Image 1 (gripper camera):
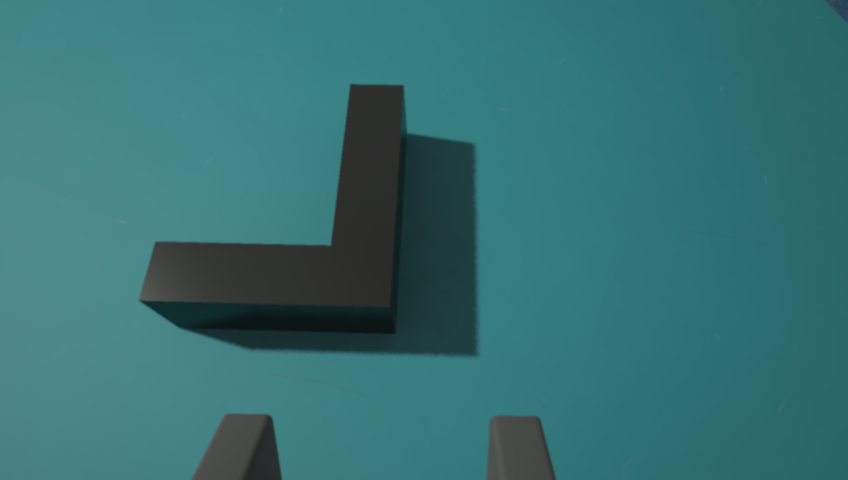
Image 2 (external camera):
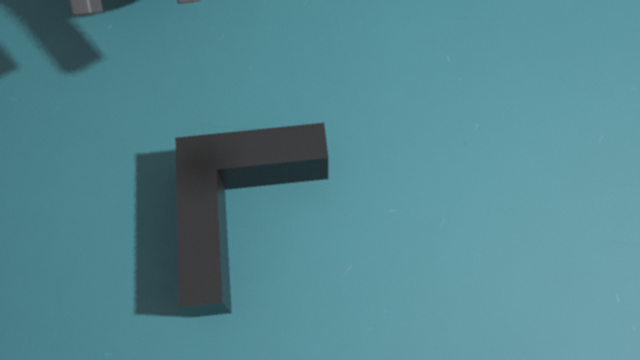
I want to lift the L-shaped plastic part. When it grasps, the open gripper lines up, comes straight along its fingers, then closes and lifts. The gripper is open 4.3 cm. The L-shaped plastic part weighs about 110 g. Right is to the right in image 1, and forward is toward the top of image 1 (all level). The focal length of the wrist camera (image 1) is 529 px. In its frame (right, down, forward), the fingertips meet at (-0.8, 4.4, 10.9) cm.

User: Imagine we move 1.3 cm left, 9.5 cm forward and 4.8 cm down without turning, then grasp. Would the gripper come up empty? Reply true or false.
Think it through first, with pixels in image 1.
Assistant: Open fingertips: (308, 185) and (425, 185)
Their height above the table: 3.8 cm
Way in: clear.
The fingers overlap it by 0.5 cm from their tips.
Width at the pads: 2.2 cm
Once gripped, the pads press on it head-on.
Weight: about 110 g
Center of mass: (326, 236)
The pads can hold that.
Answer: false
